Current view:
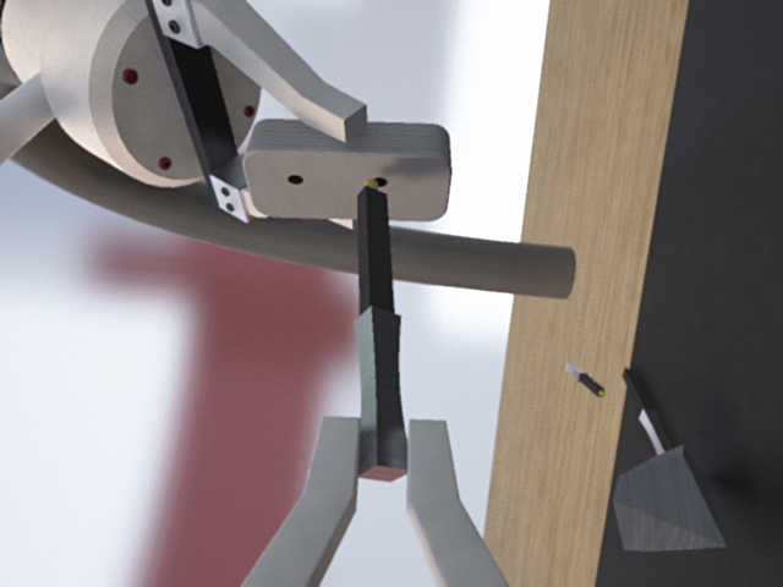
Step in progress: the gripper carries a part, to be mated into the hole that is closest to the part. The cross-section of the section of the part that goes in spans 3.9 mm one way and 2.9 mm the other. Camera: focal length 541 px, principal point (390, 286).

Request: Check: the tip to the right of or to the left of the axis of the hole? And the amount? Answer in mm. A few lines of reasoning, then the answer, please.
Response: Tip at (371, 182), hole at (379, 182)
Gap along the axis ≈ 3.9 mm
Pushed straight in, it lands at (372, 174)
Its miss has a component of 8.0 px to the left
Scale that way ≈ 3.4 px/mm
Offset = 8.0 / 3.4 = 2.4 mm
Answer: Left, 2.4 mm
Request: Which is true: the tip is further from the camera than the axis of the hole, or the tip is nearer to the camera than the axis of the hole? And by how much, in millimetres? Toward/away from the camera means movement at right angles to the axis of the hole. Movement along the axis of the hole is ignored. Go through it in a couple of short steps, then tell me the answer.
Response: Tip at (371, 182), hole at (379, 182)
Gap along the axis ≈ 3.9 mm
Pushed straight in, it lands at (372, 174)
Its miss has a component of 7.6 px nearer to the camera
Scale that way ≈ 2.67 px/mm
Offset = 7.6 / 2.67 = 2.8 mm
Answer: Nearer, 2.8 mm
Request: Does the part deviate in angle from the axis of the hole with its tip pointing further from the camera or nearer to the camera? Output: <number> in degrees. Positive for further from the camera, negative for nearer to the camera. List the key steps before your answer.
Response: Tip at (371, 182)
50 mm back along its center line: (378, 331)
If it were straight, that would be at (360, 324)
The difference has a component of 6.5 px further from the camera
At about 2.47 px/mm, that's 6.5 / 2.47 = 2.6 mm
Its tail end leans asin(2.6 / 50) = 3° that way, so its tip points nearer to the camera
Answer: -3
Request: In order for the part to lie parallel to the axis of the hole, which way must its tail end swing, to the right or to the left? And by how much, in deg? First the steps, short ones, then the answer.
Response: Tip at (371, 182)
50 mm back along its center line: (378, 331)
If it were straight, that would be at (360, 324)
The difference has a component of 18.2 px to the right
At about 4.32 px/mm, that's 18.2 / 4.32 = 4.2 mm
Its tail end leans asin(4.2 / 50) = 5° that way, so its tip points to the left
Answer: Left, 5 degrees
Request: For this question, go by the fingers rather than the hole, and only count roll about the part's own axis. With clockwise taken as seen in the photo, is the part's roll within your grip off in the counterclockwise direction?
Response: No
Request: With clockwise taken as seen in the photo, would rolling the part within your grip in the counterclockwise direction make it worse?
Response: No
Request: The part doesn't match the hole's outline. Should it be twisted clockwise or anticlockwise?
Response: anticlockwise
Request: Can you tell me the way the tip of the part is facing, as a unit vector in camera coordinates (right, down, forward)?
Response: [-0.05, -0.81, 0.59]
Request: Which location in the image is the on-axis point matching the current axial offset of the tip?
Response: (379, 191)
